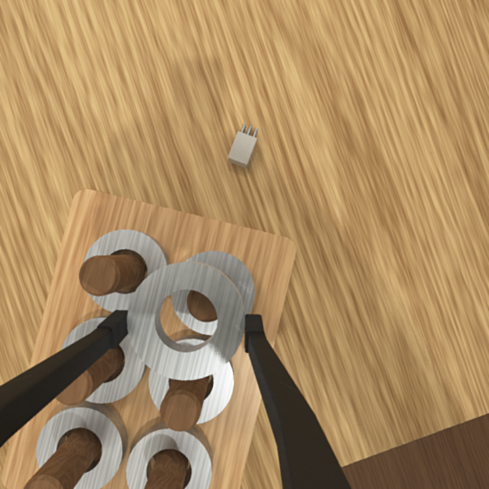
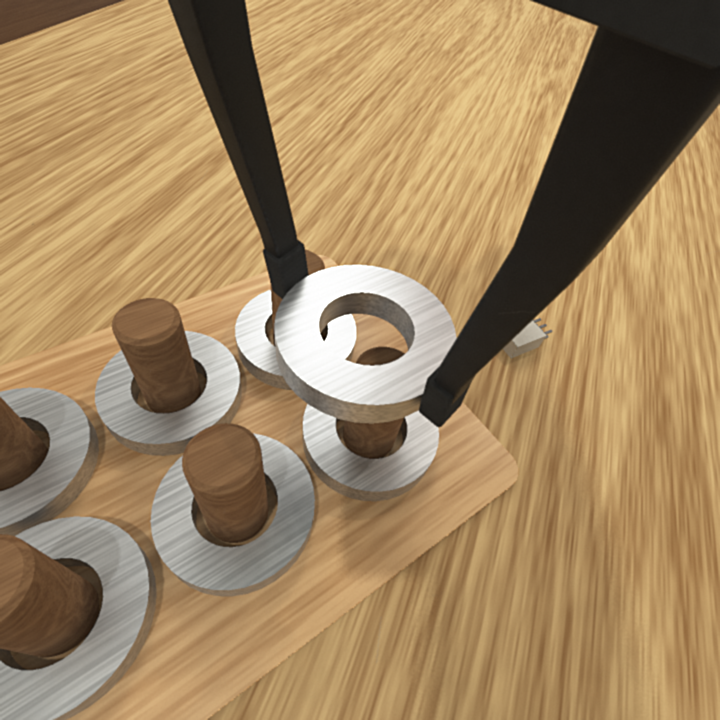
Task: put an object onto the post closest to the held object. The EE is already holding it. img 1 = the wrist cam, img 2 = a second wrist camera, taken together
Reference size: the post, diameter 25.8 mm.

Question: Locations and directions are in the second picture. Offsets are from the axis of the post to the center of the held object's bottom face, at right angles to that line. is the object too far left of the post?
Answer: yes
